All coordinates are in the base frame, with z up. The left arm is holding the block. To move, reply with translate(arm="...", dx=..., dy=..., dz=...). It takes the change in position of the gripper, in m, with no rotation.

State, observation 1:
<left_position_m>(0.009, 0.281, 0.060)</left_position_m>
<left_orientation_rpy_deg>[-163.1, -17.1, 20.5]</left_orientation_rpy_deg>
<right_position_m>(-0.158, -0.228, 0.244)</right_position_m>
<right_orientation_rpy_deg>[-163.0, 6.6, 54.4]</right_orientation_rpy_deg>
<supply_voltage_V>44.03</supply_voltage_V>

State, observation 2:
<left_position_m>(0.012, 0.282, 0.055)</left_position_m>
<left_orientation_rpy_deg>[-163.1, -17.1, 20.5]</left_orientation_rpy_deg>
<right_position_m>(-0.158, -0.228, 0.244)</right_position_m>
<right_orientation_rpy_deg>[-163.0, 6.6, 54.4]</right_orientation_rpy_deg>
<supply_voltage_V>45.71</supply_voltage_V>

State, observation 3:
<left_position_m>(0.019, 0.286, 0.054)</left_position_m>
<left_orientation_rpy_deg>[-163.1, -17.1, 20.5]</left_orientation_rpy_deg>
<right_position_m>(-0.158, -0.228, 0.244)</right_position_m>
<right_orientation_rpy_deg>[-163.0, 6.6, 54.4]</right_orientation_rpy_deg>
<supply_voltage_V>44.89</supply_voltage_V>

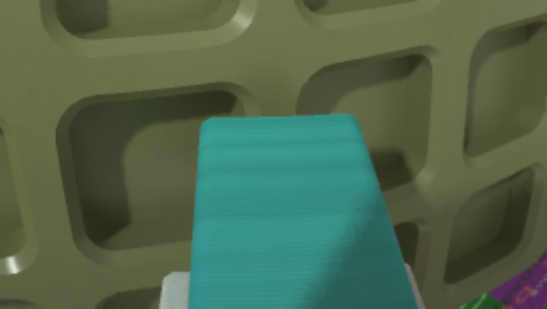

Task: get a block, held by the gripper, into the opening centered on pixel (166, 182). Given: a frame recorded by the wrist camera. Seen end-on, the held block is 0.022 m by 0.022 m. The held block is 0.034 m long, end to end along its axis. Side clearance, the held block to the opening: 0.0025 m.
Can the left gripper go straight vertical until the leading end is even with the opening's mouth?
translate(arm="left", dx=0.000, dy=0.000, dz=-0.006)
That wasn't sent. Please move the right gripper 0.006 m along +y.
translate(arm="right", dx=0.000, dy=0.006, dz=0.000)
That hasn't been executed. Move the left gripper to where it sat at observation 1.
translate(arm="left", dx=-0.010, dy=-0.005, dz=0.006)
